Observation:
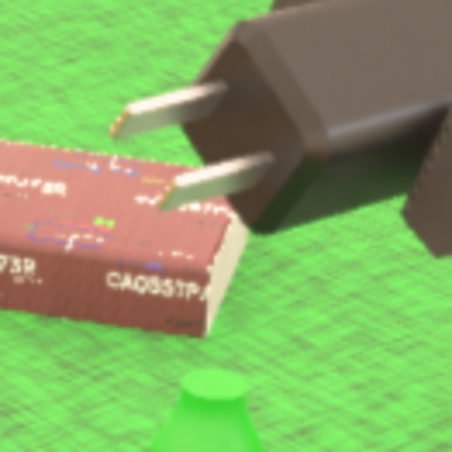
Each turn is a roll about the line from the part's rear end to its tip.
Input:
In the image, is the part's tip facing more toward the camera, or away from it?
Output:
toward

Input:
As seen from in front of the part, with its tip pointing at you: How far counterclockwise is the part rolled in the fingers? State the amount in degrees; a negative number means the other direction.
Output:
-11
